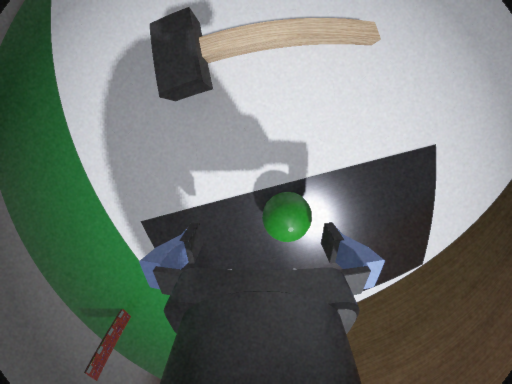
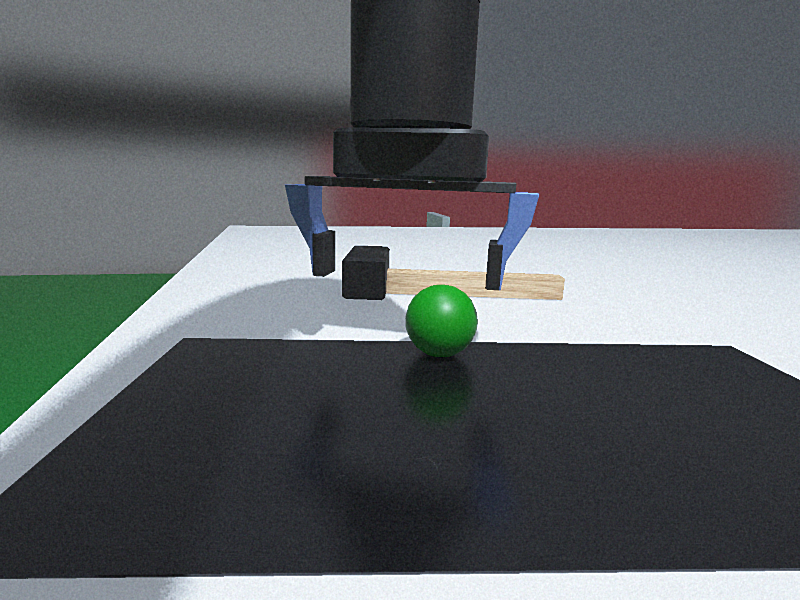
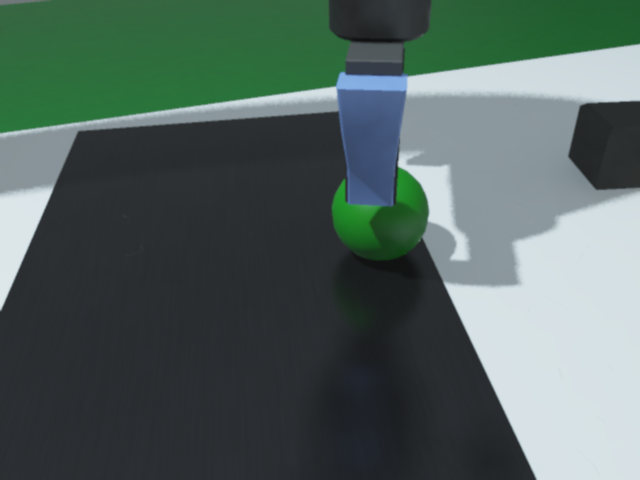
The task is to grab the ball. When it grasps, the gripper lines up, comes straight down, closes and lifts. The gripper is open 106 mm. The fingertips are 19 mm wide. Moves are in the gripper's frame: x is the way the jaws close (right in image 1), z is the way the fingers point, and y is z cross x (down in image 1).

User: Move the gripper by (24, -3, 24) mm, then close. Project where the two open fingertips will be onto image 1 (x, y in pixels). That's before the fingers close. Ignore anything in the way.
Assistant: (232, 219) and (338, 217)

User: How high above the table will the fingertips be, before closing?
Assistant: 27 mm

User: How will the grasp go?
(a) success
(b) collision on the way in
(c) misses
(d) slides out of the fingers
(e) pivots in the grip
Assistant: a

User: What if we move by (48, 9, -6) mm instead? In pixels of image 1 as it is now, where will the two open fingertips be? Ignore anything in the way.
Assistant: (256, 248) and (368, 242)

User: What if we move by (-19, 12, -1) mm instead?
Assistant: (184, 244) and (300, 246)

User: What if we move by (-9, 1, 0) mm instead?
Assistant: (192, 234) and (312, 234)

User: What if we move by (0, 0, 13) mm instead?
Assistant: (205, 226) and (318, 226)
